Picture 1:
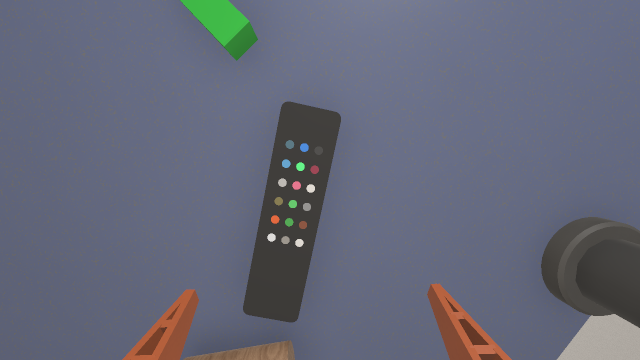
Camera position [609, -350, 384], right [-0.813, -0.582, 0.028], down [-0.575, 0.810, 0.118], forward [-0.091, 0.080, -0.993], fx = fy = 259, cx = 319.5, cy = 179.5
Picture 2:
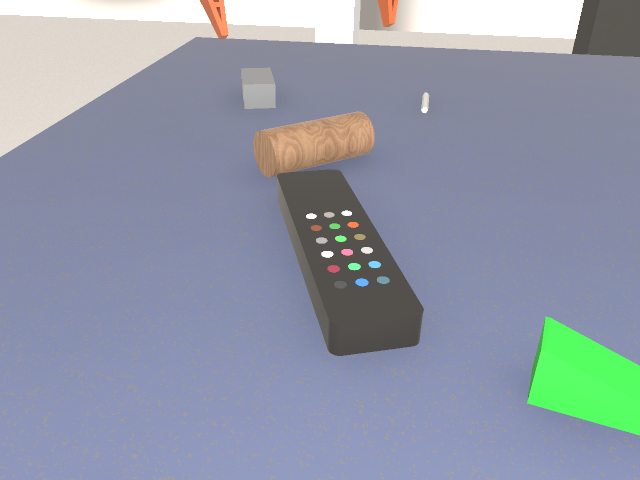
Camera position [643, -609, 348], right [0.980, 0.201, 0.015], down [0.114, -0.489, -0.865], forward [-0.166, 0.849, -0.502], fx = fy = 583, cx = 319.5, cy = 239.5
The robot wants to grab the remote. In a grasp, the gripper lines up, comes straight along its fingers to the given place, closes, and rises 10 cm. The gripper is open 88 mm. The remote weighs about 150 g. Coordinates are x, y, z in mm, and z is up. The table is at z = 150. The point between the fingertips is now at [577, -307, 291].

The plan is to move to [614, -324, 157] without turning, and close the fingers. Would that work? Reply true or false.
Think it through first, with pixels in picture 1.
Open fingertips: [239, 171] and [340, 170]
Their height above the table: 7 mm
Way in: clear.
The fingers overlap it by 16 mm from their tips.
Width at the pads: 52 mm
Once gripped, the pads press on it about 10° from head-on.
Weight: about 150 g
Center of mass: [291, 214]
The pads can hold that.
Answer: true
